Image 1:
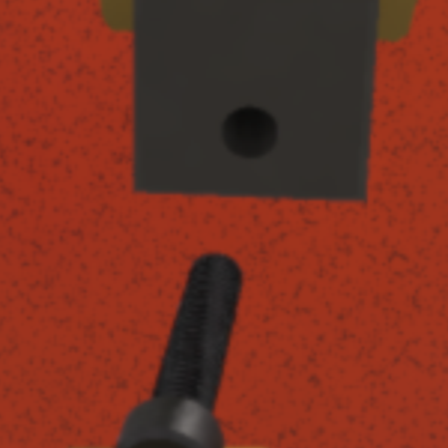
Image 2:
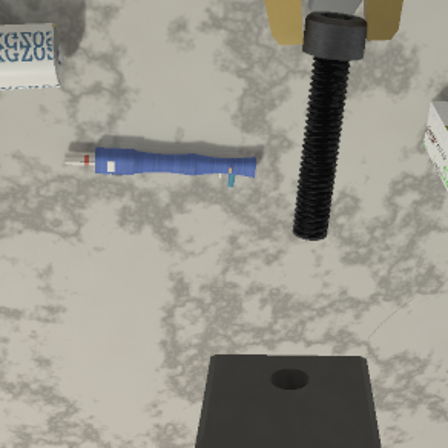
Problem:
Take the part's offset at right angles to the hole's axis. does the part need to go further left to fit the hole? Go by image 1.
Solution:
no

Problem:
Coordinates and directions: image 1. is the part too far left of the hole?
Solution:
yes

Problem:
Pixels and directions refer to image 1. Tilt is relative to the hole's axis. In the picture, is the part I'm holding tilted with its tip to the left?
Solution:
No

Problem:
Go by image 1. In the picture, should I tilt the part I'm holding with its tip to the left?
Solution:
Yes

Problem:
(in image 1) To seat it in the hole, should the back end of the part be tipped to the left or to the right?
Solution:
right

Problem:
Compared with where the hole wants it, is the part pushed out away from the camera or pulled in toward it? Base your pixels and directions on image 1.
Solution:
Pushed out
